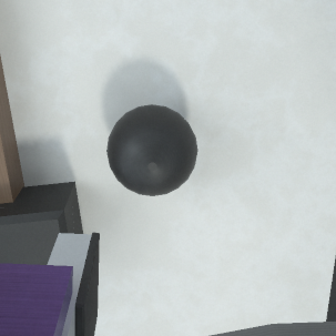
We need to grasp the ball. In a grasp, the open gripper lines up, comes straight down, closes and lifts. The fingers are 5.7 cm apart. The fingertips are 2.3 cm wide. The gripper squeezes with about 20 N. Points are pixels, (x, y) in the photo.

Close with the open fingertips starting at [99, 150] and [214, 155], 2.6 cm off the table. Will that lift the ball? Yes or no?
Yes
